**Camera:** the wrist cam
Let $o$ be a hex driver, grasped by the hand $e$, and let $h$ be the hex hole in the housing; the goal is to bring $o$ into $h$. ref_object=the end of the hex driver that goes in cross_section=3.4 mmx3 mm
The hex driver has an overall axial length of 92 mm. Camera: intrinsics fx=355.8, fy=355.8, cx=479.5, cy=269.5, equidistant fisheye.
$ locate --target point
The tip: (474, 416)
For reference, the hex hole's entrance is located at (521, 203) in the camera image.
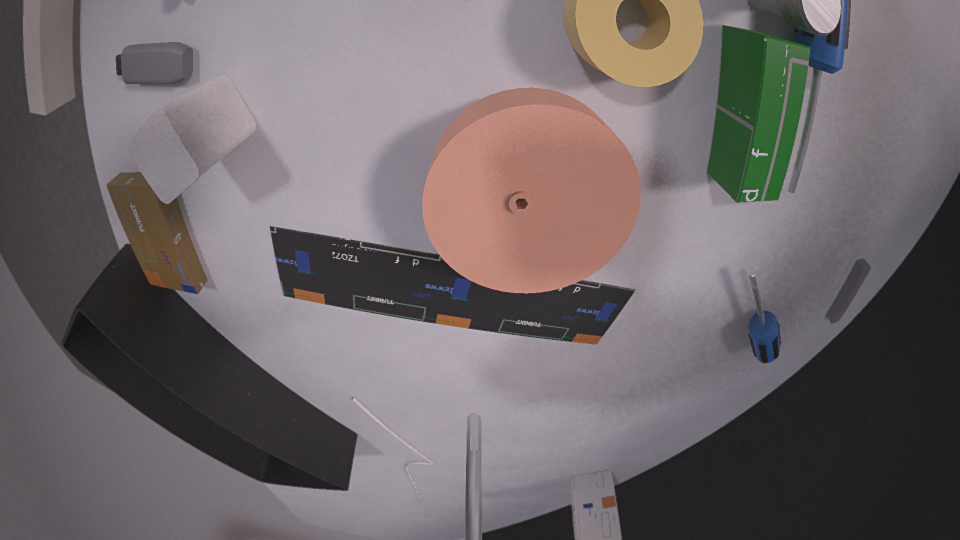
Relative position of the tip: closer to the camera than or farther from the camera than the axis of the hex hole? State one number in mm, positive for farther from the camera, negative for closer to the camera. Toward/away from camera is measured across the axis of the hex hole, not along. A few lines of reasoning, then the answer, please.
Tip at (474, 416), hex hole at (521, 203)
Gap along the axis ≈ 44.7 mm
Pushed straight in, it lands at (475, 287)
Its miss has a component of 80.5 px farther from the camera
Scale that way ≈ 2.68 px/mm
Offset = 80.5 / 2.68 = 30.0 mm
=> 30.0

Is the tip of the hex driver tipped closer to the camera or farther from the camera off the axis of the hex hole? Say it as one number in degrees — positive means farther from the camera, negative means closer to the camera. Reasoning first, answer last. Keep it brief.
Tip at (474, 416)
20 mm back along its center line: (473, 493)
If it were straight, that would be at (473, 495)
The difference has a component of 2.0 px closer to the camera
At about 1.01 px/mm, that's 2.0 / 1.01 = 2.0 mm
Its tail end leans asin(2.0 / 20) = 6° that way, so its tip points farther from the camera
=> 6

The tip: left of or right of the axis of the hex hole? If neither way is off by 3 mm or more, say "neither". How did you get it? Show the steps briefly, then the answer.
Tip at (474, 416), hex hole at (521, 203)
Gap along the axis ≈ 44.7 mm
Pushed straight in, it lands at (475, 287)
Its miss has a component of 50.5 px left
Scale that way ≈ 3.42 px/mm
Offset = 50.5 / 3.42 = 14.8 mm
=> left

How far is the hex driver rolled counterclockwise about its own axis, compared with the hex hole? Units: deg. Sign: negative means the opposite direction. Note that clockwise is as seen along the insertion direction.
-2

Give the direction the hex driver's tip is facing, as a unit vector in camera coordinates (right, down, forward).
[0.00, -0.59, 0.81]

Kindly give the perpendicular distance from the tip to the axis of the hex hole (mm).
33.5
